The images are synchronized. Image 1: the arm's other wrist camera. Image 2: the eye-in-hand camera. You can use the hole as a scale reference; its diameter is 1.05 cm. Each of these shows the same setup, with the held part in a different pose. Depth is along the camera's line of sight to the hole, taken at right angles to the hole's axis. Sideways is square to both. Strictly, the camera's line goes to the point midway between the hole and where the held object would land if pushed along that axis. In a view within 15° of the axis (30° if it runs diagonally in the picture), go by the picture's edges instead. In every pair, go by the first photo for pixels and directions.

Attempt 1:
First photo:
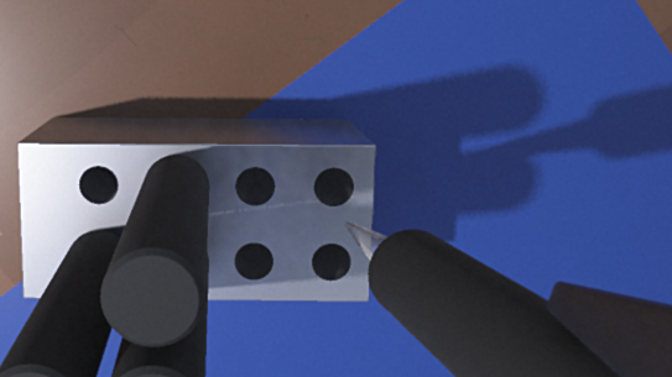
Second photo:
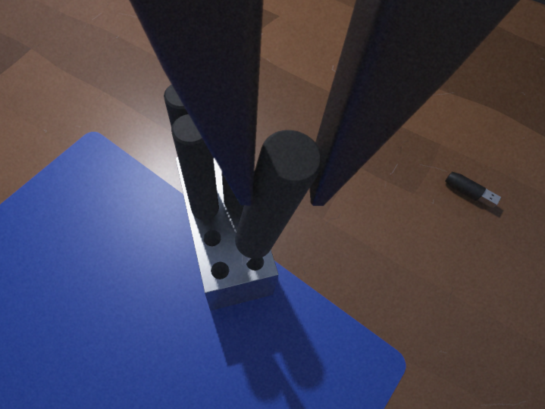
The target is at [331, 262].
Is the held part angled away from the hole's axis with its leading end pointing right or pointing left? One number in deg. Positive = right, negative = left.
-7.8
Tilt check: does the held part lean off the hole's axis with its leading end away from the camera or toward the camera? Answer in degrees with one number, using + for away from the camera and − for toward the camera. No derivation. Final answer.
+1.2
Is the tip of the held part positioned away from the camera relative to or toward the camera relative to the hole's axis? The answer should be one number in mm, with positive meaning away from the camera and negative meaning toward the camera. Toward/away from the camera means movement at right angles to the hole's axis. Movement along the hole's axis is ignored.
-10

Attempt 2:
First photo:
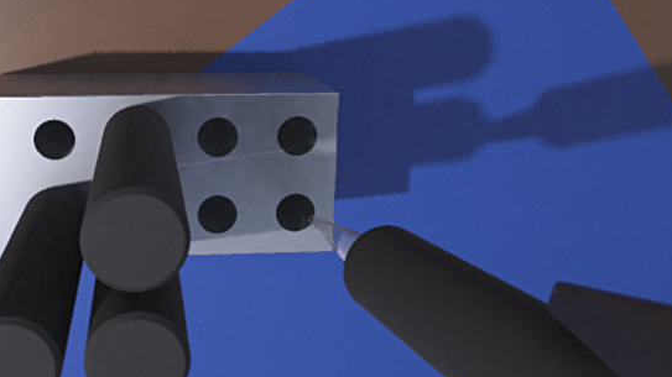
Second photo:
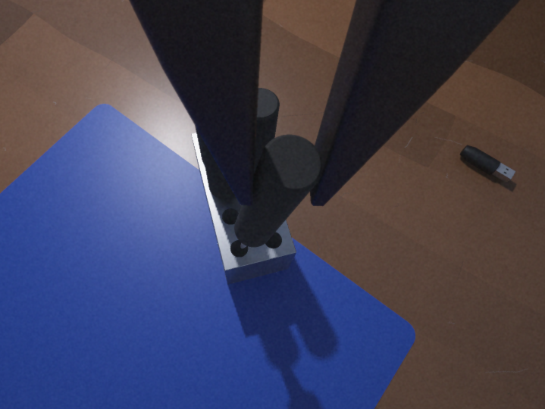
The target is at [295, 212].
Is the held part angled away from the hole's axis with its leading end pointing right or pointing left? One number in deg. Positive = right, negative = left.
-6.2
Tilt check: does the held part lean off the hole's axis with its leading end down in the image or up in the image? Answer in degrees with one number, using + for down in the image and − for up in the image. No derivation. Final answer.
+5.0
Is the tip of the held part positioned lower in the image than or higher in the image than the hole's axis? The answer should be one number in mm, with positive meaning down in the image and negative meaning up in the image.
-1

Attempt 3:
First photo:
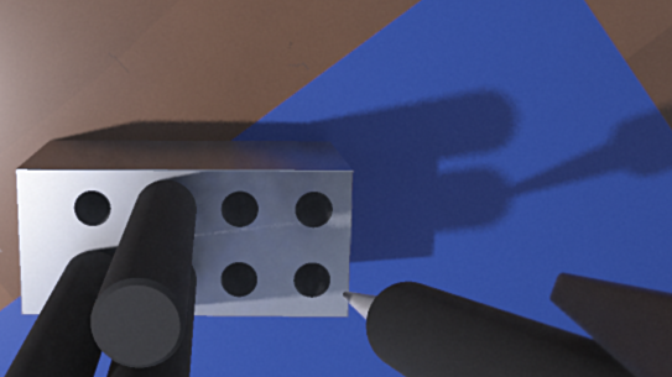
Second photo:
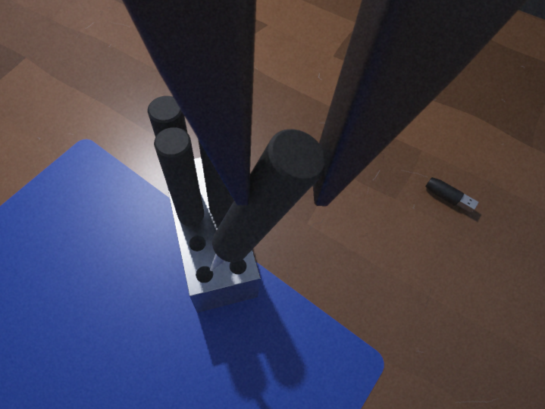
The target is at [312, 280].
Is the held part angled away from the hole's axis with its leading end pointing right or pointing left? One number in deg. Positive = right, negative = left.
-11.2
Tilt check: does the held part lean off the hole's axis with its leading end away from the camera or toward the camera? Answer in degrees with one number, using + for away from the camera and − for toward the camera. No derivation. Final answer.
+11.0
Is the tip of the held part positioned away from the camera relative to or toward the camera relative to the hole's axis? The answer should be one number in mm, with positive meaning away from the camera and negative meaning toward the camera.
-2

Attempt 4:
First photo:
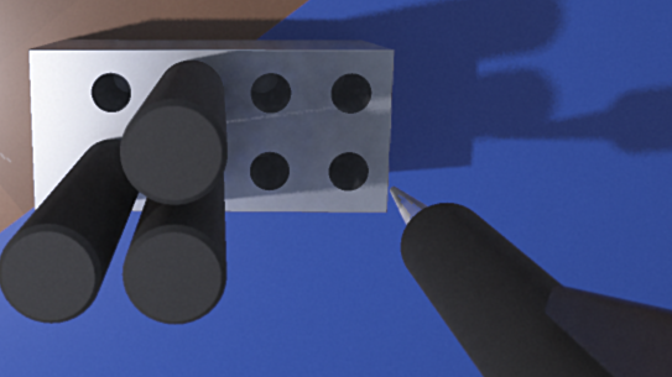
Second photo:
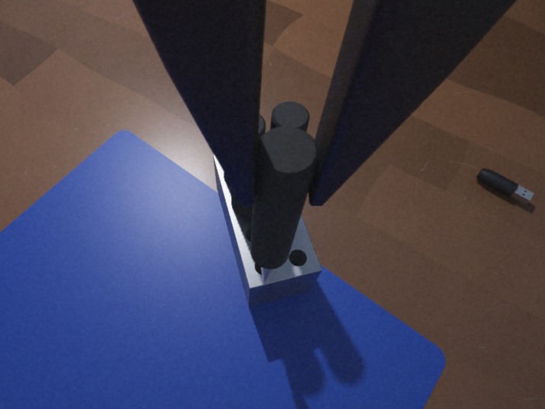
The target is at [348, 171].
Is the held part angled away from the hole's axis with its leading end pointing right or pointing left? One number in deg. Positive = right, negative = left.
-0.1
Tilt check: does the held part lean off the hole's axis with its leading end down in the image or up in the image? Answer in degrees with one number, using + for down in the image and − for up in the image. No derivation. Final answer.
+0.1
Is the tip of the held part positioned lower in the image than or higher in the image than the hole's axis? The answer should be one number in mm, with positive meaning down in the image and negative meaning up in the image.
+3

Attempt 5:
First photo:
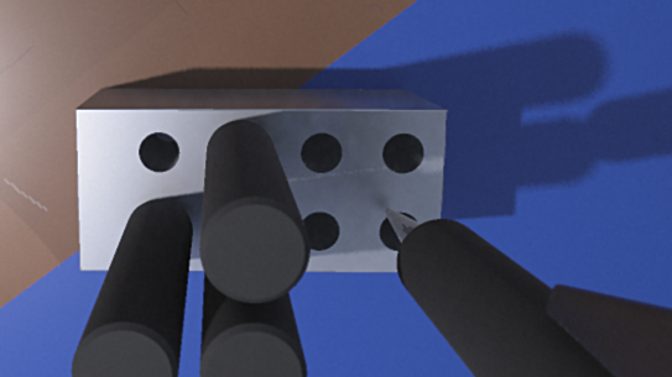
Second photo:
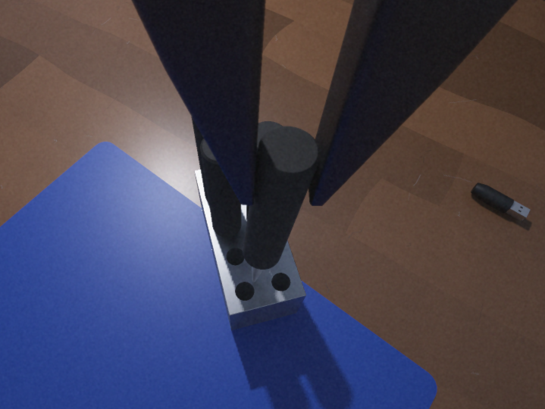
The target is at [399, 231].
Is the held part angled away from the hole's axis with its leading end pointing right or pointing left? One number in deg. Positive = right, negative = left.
-0.6
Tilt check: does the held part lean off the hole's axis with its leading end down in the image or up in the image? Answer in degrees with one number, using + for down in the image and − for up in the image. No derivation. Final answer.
+3.0
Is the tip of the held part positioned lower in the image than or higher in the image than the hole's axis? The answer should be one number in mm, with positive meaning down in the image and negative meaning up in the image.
-6
